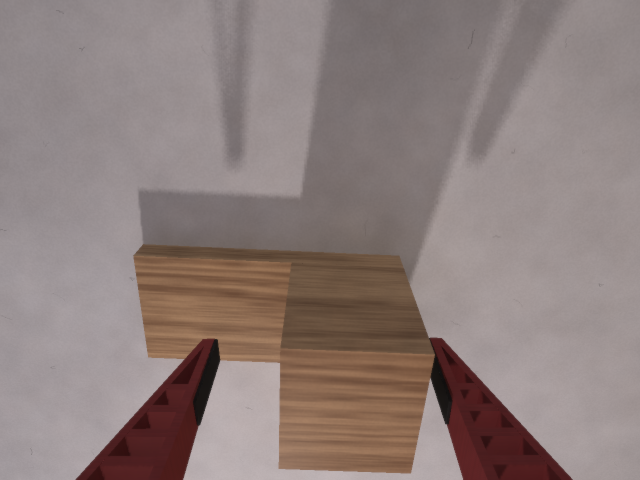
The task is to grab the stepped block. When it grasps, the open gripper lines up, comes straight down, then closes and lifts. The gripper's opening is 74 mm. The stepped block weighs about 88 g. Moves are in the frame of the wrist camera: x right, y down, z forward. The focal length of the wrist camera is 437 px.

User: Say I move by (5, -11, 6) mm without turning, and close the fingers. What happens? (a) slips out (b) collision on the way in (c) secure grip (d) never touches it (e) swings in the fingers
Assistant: c

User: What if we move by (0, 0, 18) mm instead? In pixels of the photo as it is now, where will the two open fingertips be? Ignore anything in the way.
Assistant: (229, 338) and (414, 337)
